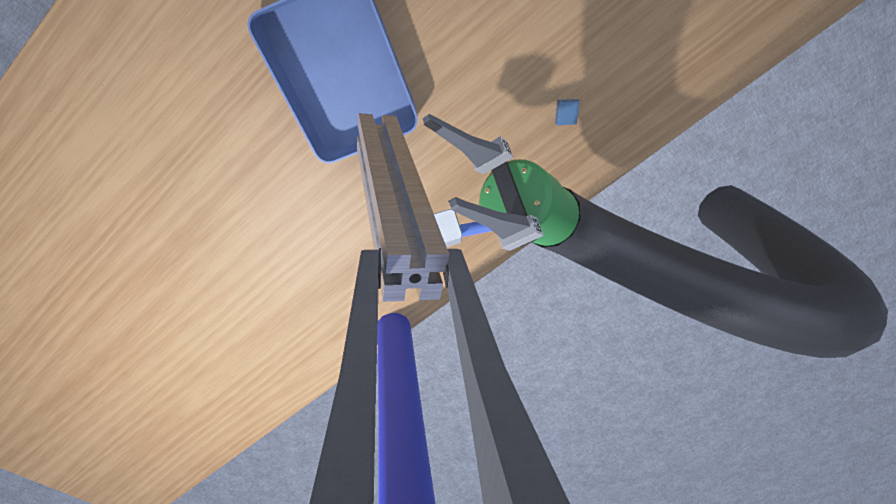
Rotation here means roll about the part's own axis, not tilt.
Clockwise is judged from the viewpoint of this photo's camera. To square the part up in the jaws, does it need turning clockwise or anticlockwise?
anticlockwise
